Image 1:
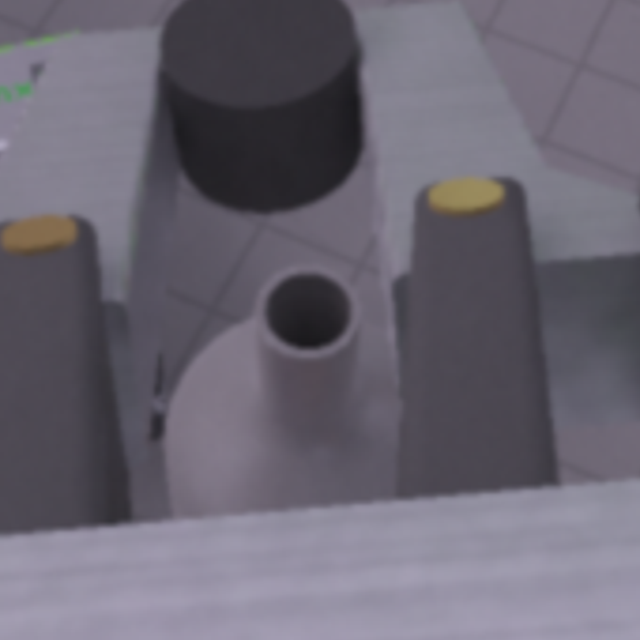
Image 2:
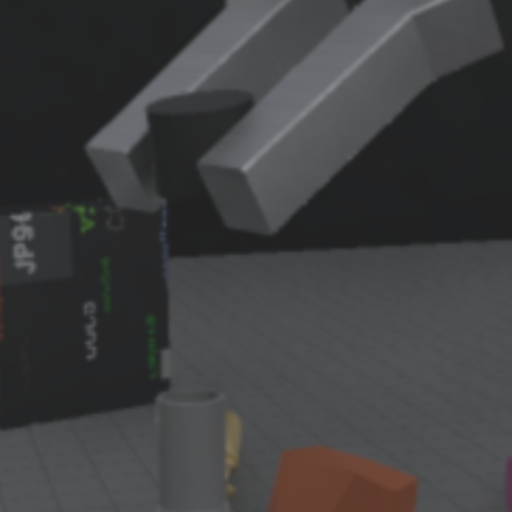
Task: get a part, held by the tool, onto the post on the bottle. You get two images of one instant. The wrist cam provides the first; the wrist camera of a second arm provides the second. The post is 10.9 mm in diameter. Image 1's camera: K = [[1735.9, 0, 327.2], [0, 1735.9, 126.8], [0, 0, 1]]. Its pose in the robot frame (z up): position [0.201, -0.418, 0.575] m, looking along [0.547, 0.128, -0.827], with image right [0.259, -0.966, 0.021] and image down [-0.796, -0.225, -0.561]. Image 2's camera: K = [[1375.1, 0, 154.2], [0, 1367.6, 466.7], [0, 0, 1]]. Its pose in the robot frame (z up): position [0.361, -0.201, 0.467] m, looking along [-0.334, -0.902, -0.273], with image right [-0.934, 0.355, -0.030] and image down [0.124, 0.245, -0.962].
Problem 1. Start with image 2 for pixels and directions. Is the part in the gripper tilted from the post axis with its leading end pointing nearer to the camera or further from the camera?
Further

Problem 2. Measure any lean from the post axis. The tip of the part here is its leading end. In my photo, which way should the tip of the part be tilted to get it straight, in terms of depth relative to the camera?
Toward the camera

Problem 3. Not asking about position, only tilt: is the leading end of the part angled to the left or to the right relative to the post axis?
Right

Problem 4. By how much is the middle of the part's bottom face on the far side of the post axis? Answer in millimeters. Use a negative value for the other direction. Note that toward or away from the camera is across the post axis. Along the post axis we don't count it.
-2

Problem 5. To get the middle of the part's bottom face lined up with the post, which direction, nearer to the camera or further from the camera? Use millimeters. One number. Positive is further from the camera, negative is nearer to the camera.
2
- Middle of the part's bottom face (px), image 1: [271, 146]
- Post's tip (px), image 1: [308, 310]
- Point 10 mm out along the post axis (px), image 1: [309, 262]
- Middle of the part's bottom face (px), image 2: [208, 187]
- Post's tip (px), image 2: [190, 395]
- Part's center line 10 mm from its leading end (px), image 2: [201, 120]
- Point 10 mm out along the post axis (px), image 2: [189, 333]
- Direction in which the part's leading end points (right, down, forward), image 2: [0.12, 0.90, 0.43]
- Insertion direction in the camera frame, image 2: [0.03, 0.96, 0.27]
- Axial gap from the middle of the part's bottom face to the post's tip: 33 mm
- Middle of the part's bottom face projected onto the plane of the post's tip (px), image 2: [212, 398]
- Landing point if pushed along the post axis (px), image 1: [273, 324]

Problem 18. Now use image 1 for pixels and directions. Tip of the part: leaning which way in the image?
Right
